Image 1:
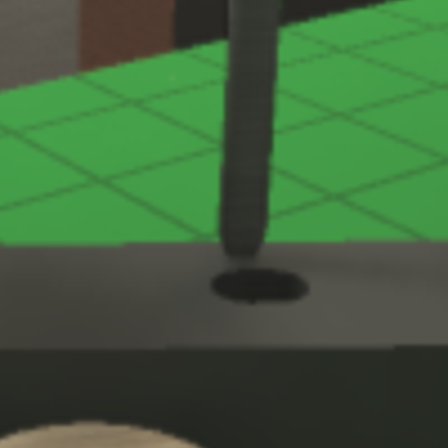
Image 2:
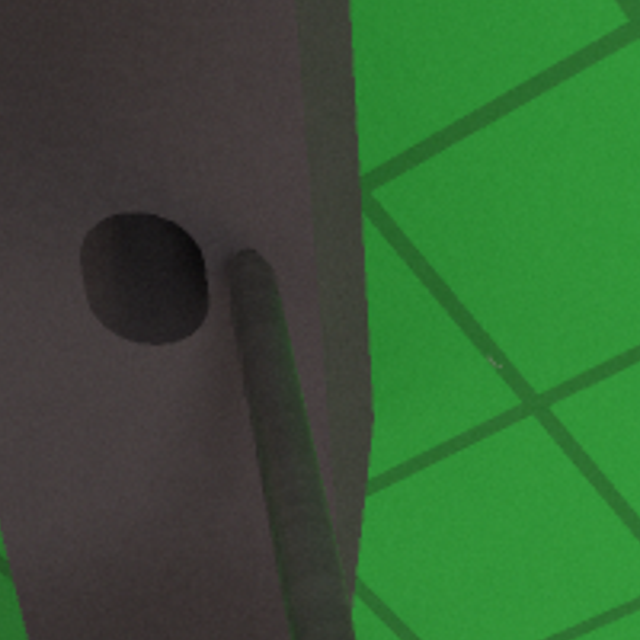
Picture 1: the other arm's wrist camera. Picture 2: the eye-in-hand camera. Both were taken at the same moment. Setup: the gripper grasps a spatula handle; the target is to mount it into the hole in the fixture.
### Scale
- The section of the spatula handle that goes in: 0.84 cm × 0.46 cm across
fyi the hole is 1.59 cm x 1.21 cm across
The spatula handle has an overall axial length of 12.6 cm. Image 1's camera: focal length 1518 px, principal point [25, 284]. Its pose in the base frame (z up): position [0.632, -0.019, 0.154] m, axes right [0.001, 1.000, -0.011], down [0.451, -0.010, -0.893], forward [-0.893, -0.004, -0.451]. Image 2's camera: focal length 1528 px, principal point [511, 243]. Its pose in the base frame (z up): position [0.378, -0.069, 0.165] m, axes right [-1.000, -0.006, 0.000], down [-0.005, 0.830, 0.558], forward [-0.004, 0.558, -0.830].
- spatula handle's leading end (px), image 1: [240, 255]
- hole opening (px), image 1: [259, 286]
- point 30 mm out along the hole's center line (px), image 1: [270, 110]
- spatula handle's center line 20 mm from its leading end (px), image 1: [247, 136]
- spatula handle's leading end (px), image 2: [247, 269]
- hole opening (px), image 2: [145, 280]
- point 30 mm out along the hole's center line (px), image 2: [72, 493]
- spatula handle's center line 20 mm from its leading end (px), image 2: [275, 405]
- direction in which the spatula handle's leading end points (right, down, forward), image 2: [-0.25, -0.57, 0.78]
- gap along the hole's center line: 1 mm
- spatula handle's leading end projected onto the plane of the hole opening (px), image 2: [248, 266]
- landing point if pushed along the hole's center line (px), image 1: [240, 258]
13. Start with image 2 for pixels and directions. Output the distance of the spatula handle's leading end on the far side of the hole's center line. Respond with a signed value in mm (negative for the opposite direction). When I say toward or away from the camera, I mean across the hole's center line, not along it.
-5
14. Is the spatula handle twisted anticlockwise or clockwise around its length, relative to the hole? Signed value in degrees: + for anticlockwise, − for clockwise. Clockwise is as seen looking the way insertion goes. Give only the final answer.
0
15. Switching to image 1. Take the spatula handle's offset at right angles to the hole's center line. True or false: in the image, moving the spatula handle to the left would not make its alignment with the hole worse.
False
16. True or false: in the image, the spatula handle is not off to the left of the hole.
False
